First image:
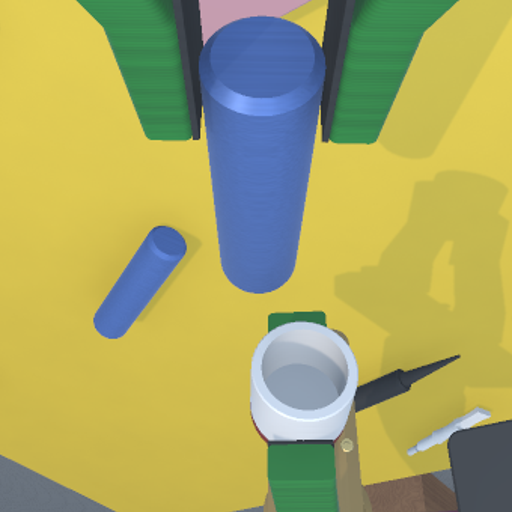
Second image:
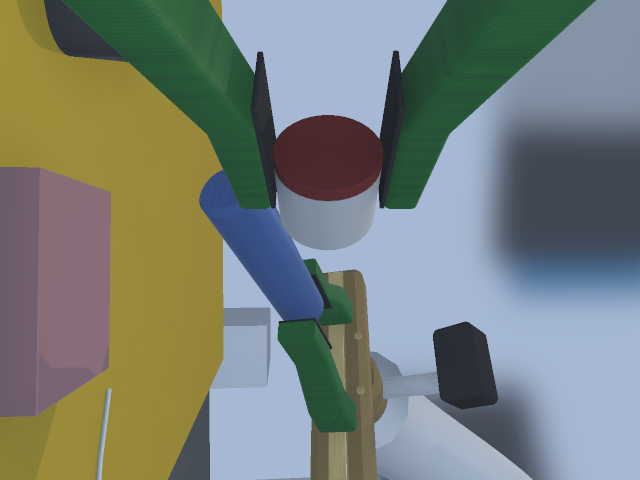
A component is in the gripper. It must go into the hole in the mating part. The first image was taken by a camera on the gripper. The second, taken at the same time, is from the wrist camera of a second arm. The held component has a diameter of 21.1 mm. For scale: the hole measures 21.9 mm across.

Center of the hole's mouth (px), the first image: (304, 368)
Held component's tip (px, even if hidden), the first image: (258, 260)
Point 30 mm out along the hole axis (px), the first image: (314, 304)
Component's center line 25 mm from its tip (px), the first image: (258, 222)
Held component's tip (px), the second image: (227, 186)
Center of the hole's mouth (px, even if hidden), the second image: (327, 212)
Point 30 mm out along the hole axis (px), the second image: (326, 267)
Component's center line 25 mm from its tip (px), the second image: (256, 232)
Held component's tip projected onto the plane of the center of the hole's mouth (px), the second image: (226, 180)
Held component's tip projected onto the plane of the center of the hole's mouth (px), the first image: (258, 265)
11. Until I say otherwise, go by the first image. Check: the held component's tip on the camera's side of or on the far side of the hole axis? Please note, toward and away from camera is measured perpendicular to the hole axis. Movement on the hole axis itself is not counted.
Far side
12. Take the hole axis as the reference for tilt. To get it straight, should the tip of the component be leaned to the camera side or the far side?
Lean it 13° to the camera side.
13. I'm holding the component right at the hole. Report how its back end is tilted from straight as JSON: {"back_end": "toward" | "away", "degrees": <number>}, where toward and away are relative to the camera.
{"back_end": "toward", "degrees": 13}
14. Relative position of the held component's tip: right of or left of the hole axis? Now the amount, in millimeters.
15 mm left
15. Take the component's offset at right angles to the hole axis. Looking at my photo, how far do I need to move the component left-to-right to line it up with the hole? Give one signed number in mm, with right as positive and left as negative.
+15 mm
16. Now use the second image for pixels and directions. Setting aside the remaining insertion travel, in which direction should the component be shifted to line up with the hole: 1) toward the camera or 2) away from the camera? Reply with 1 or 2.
1
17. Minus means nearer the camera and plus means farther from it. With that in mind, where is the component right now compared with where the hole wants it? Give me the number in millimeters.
+17 mm
